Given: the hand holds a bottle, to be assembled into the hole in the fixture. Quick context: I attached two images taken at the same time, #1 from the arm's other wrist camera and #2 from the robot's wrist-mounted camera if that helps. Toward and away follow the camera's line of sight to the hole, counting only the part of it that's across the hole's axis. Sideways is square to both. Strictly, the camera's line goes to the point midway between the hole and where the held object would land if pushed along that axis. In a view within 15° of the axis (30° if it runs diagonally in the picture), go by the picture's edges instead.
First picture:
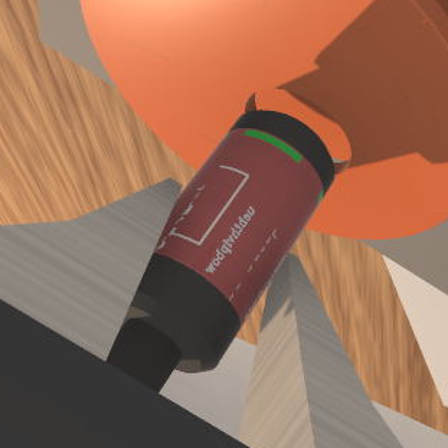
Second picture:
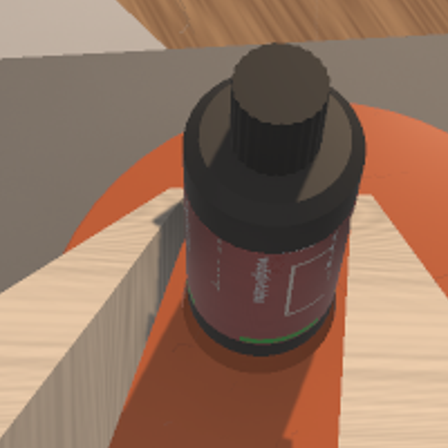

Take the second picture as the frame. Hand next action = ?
It's lined up and straight, so guide it straight in.
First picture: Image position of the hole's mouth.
[297, 134]
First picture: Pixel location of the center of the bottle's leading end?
[289, 145]
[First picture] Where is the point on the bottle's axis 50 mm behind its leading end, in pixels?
[149, 346]
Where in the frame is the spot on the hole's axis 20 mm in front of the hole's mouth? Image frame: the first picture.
[247, 204]
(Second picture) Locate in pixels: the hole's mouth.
[259, 299]
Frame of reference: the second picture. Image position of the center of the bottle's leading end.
[260, 290]
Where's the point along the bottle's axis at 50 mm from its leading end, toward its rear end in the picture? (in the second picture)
[276, 129]
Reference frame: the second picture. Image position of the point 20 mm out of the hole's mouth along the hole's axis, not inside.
[265, 245]
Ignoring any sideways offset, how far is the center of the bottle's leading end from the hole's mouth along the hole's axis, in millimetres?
3.4 mm
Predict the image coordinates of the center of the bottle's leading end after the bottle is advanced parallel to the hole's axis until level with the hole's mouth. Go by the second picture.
[259, 299]
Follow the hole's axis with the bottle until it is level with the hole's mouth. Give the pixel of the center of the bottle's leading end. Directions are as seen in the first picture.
[297, 134]
